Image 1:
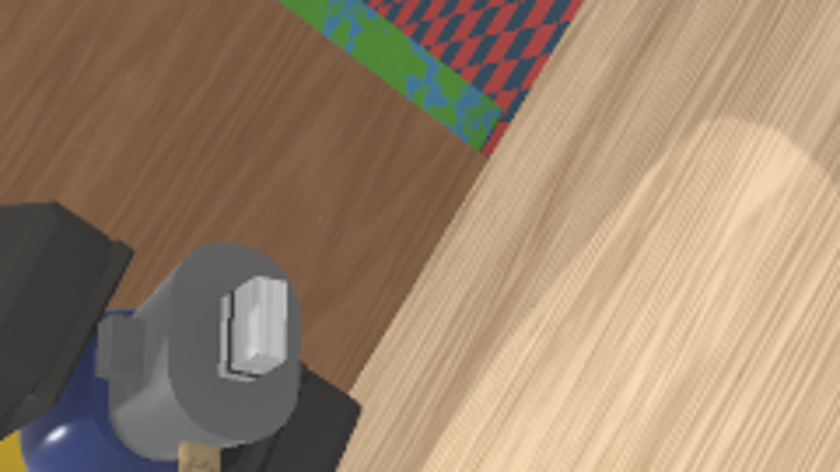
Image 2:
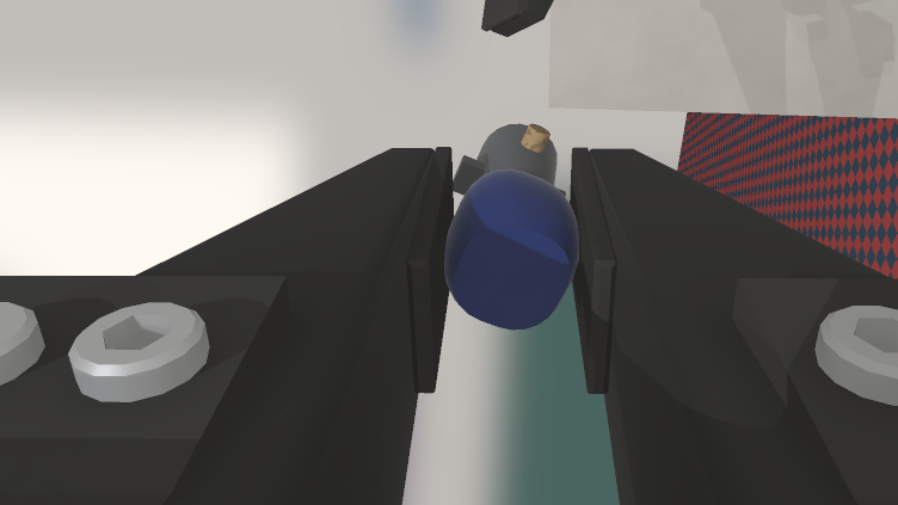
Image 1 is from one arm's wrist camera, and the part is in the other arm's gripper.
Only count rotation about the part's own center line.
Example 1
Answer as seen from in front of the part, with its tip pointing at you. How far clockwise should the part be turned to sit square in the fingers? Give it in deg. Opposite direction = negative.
+23
